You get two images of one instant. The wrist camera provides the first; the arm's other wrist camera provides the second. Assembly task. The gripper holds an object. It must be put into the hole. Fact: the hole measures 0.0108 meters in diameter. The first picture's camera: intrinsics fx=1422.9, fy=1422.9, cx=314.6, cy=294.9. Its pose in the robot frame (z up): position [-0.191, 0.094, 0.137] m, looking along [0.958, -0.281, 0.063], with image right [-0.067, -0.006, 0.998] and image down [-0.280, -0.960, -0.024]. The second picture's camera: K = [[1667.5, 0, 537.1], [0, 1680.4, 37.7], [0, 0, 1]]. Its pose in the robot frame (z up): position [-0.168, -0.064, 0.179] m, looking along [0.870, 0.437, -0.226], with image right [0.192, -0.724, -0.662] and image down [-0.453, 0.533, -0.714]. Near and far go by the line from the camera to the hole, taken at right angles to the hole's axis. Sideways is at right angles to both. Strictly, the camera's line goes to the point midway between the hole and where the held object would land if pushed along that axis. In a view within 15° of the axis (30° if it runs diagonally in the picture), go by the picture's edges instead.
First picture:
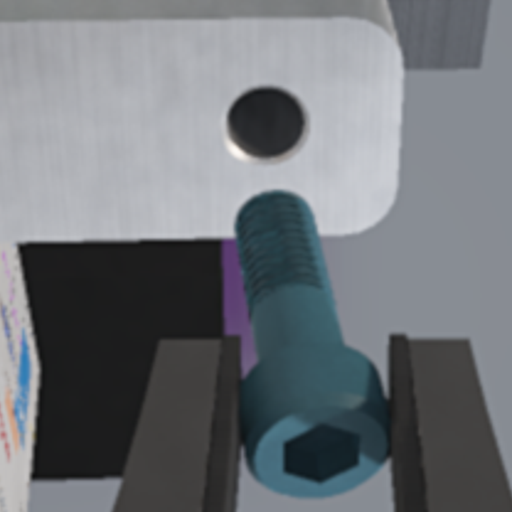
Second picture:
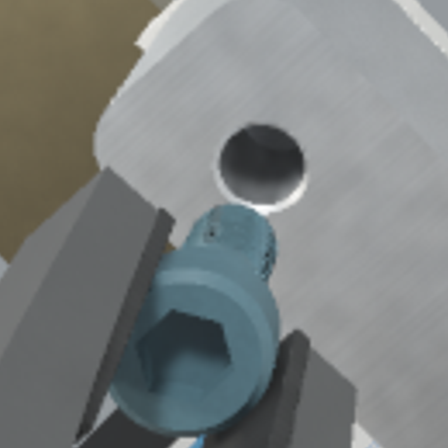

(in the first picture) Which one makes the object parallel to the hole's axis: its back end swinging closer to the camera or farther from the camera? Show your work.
If it were straight, the object would be seen about 31° from end-on
It's seen about 38° from end-on
Its back end leans 38 - 31 = 7° farther from the camera, so its tip points closer to the camera
Final answer: closer

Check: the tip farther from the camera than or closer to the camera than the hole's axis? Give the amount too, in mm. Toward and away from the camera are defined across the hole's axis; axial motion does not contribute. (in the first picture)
0.0 mm

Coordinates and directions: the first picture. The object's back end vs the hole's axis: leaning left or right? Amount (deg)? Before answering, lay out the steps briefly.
Tip at (273, 220)
30 mm back along its center line: (309, 393)
If it were straight, that would be at (285, 369)
The difference has a component of 21.3 px right
At about 9.58 px/mm, that's 21.3 / 9.58 = 2.2 mm
Its back end leans asin(2.2 / 30) = 4° that way, so its tip points left
Final answer: right, 4°
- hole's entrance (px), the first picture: (265, 125)
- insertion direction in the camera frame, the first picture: [-0.07, -0.56, 0.83]
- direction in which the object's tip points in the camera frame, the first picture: [-0.15, -0.65, 0.75]
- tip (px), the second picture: (233, 245)
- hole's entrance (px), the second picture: (261, 167)
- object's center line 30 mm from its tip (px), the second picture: (197, 327)
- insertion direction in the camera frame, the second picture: [-0.04, -0.27, 0.96]
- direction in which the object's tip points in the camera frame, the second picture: [-0.07, -0.13, 0.99]
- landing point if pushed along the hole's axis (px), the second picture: (261, 167)
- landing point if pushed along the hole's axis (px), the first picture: (266, 125)
